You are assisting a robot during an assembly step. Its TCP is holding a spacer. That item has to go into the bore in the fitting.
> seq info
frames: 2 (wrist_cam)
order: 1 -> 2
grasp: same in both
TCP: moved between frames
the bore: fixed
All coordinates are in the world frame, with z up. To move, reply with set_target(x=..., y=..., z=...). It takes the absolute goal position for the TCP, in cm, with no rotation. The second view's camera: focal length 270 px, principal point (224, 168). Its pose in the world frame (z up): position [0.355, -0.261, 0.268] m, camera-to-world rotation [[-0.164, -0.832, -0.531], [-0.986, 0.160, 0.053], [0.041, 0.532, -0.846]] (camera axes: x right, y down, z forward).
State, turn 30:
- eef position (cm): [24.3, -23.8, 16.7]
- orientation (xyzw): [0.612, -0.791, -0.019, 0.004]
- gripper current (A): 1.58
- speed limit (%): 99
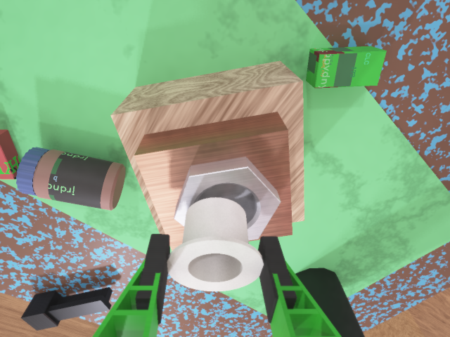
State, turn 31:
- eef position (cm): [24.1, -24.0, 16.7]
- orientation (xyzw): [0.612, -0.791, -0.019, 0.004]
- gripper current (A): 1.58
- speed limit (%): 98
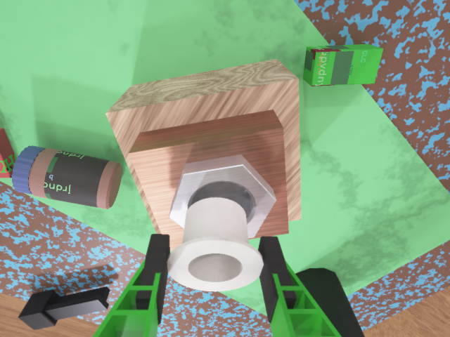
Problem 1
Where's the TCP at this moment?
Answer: [24.1, -24.0, 16.7]

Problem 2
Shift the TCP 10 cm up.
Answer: set_target(x=24.1, y=-24.0, z=26.7)

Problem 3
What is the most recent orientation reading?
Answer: [0.612, -0.791, -0.019, 0.004]
